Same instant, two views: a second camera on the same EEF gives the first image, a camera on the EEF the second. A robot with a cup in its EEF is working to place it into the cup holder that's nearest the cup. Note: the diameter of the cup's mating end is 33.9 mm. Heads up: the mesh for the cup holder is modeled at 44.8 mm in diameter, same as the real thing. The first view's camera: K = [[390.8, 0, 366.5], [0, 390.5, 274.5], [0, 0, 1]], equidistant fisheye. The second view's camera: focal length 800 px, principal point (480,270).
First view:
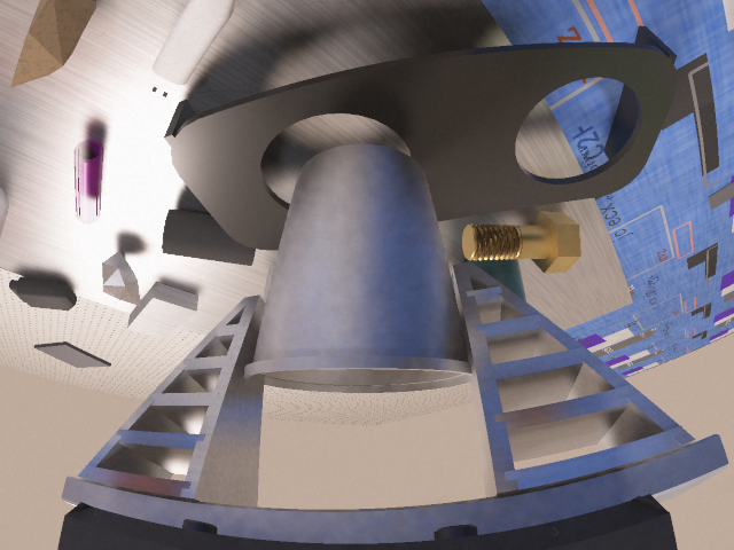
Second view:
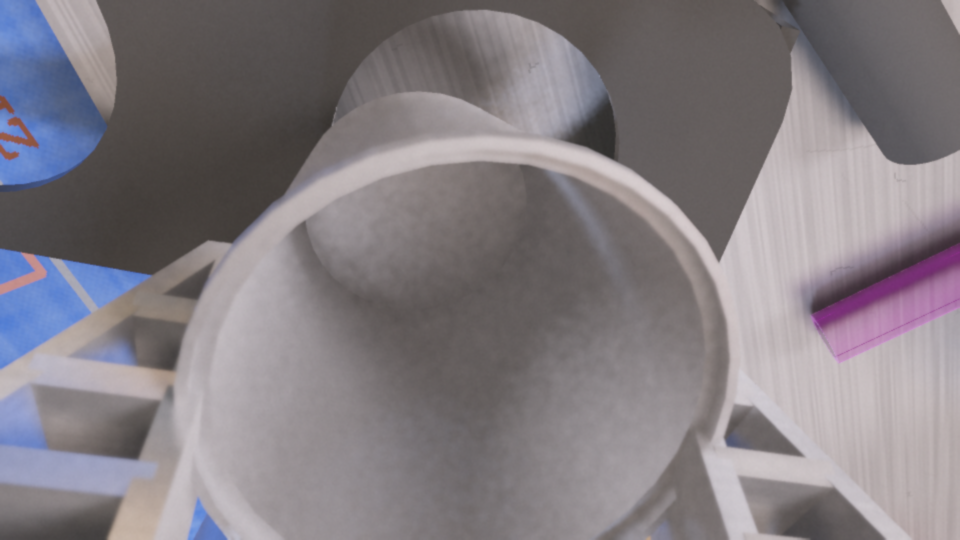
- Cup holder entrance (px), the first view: (336,174)
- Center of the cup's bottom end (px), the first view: (361,185)
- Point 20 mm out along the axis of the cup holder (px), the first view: (338,228)
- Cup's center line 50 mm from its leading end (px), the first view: (361,381)
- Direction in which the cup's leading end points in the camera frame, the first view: [0.00, -0.93, 0.37]
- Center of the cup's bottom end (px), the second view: (417,208)
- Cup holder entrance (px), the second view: (475,158)
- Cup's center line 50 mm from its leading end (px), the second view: (471,408)
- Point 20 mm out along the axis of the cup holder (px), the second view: (481,215)
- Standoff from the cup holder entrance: 11.3 mm
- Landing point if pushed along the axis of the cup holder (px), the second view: (419,177)
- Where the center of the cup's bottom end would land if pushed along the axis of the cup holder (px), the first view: (359,156)

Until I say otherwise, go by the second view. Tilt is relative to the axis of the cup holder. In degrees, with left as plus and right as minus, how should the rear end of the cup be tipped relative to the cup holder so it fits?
+7°

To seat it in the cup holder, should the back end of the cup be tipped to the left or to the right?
left

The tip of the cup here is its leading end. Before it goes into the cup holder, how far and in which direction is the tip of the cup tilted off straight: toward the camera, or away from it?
5° away from the camera

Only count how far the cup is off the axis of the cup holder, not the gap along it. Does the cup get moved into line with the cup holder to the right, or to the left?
right

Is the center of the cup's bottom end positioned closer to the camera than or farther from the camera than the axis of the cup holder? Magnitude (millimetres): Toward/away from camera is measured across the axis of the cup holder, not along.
Farther, 3.0 mm

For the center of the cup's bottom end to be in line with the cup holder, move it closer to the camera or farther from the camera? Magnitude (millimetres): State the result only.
Closer, 3.0 mm
